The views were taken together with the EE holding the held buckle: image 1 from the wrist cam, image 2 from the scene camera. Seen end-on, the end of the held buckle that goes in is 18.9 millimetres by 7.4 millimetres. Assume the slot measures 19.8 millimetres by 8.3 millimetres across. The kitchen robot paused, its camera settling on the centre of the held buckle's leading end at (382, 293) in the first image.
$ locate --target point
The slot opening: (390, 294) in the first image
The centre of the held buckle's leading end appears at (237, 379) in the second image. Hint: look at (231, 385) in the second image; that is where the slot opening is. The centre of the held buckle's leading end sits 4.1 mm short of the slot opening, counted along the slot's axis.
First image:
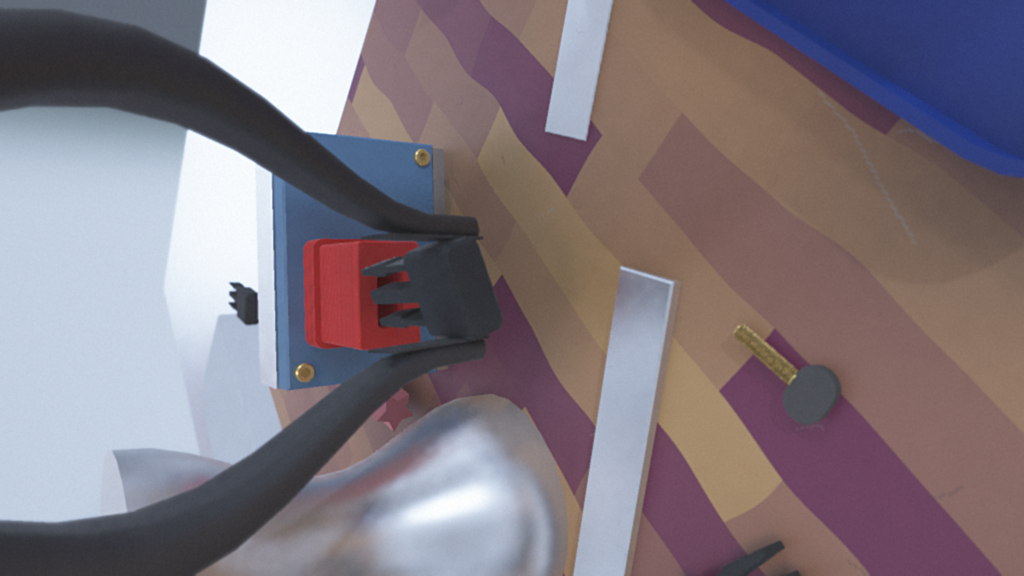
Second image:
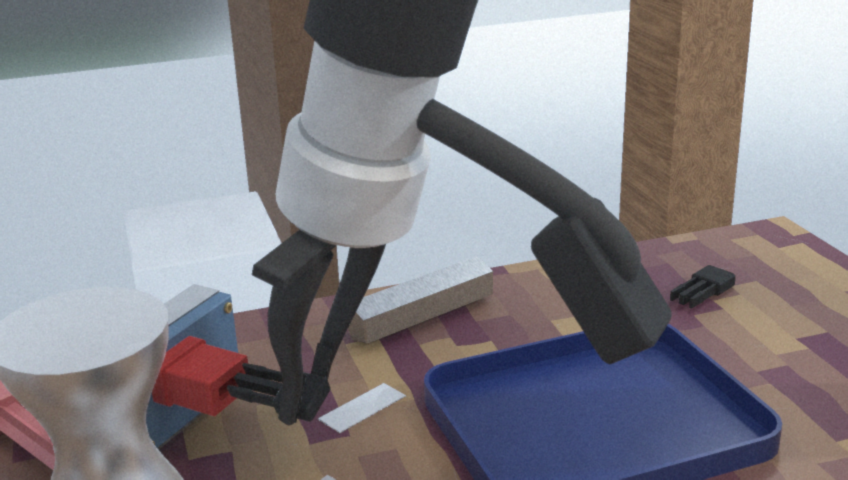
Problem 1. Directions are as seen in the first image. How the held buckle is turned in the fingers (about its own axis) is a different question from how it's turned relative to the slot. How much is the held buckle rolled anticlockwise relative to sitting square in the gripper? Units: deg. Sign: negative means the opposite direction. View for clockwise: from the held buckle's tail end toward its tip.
19
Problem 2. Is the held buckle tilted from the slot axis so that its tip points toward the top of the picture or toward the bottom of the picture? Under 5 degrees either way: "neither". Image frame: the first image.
neither
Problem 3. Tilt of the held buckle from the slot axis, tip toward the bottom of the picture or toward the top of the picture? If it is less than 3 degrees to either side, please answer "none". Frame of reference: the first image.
none
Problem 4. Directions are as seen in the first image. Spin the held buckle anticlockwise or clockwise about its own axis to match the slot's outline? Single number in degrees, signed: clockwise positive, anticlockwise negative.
20
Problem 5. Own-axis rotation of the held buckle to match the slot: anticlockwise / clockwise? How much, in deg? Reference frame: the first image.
Clockwise, 20 degrees
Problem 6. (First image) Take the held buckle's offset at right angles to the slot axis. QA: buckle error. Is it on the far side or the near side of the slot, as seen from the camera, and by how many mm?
Near side, 4.6 mm
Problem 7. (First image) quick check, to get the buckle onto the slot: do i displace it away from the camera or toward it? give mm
away from the camera, 4.6 mm
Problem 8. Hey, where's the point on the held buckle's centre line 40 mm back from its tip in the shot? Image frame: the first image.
(455, 289)
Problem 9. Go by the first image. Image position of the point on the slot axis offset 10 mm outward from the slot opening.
(406, 295)
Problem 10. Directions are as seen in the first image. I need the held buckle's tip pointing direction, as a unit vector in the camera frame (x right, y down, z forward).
[-0.59, 0.04, 0.80]
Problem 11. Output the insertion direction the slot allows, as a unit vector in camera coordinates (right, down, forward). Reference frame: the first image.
[-0.60, -0.01, 0.80]
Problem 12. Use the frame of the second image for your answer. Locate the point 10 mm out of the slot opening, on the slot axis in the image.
(246, 390)
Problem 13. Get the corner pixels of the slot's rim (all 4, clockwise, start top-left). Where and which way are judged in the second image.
(218, 388), (242, 369), (243, 382), (220, 402)
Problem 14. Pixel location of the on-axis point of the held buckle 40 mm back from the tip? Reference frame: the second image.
(304, 396)
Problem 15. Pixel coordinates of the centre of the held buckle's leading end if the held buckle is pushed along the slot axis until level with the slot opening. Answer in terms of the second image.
(230, 377)
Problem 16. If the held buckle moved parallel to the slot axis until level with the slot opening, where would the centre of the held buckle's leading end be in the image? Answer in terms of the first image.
(375, 293)
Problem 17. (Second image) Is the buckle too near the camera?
Yes
